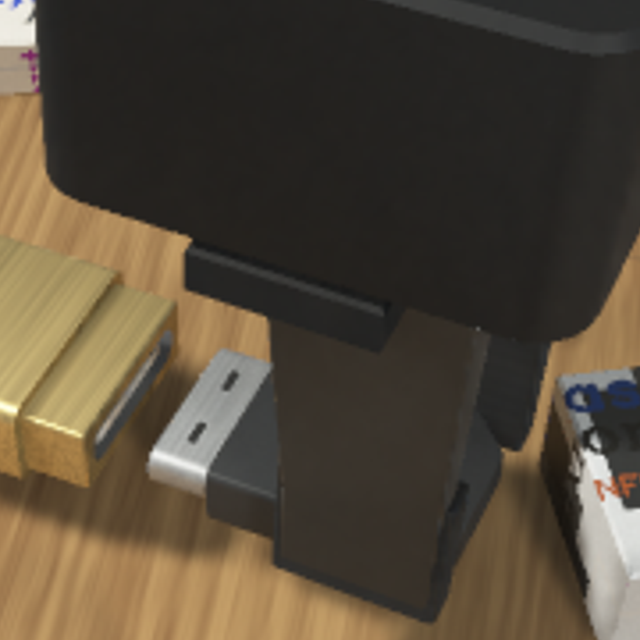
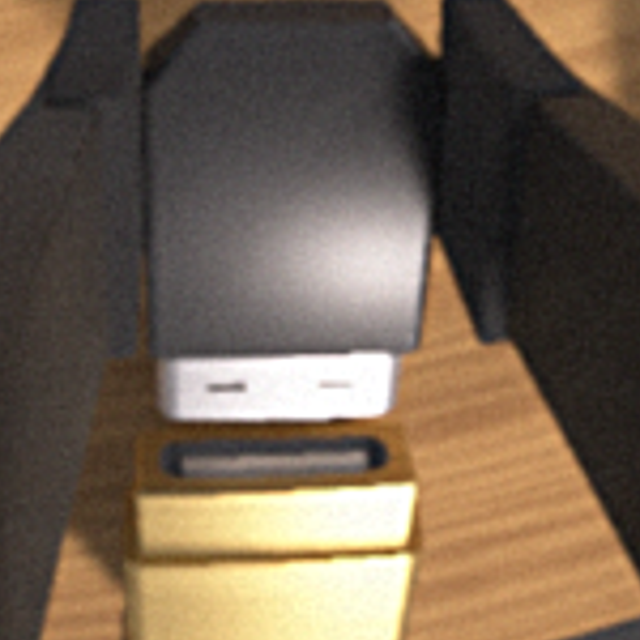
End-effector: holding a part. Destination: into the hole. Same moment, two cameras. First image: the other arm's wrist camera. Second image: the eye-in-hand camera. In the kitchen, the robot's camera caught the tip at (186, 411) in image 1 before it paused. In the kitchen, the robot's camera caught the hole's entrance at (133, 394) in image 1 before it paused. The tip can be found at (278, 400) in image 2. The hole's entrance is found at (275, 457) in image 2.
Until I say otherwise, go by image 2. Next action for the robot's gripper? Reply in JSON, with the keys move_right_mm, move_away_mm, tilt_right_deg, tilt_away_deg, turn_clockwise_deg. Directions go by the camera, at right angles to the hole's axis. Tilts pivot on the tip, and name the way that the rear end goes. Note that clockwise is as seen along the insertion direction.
{"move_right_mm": 0.0, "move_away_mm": -0.1, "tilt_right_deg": 0, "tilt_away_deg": 0, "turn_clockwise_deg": 0}
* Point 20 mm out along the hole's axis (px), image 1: (248, 431)
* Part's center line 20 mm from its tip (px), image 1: (303, 450)
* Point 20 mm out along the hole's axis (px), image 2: (281, 328)
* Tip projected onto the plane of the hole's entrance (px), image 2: (275, 456)
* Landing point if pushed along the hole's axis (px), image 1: (133, 394)
